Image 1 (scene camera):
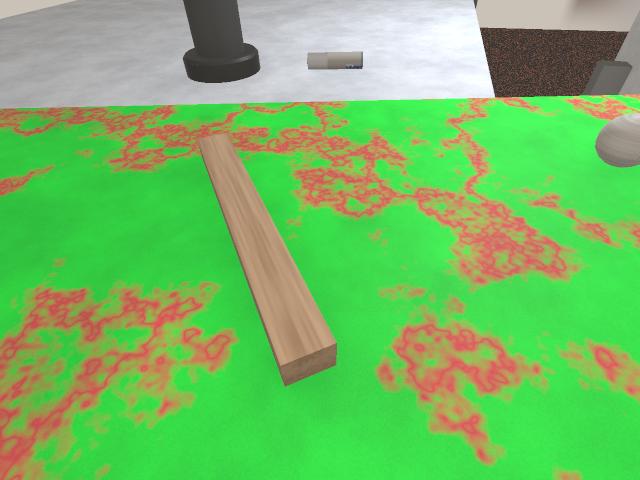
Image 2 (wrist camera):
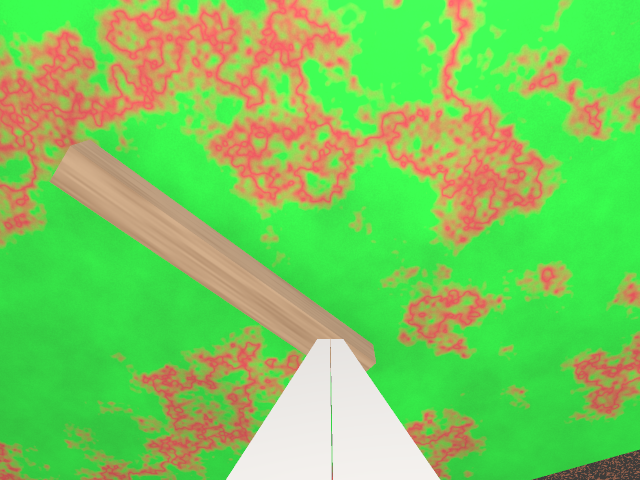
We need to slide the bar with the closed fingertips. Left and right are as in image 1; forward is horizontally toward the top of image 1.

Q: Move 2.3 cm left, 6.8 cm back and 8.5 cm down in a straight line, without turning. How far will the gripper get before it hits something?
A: All the way
